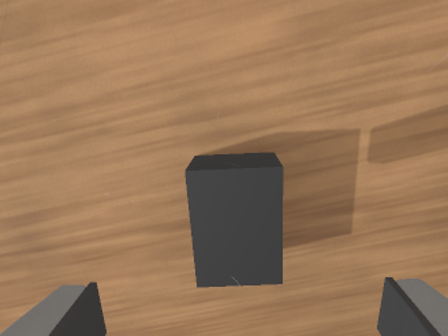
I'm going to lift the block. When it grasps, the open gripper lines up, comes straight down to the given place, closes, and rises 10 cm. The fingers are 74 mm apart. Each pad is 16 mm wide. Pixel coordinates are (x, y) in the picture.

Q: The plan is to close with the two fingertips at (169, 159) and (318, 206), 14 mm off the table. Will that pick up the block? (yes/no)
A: yes
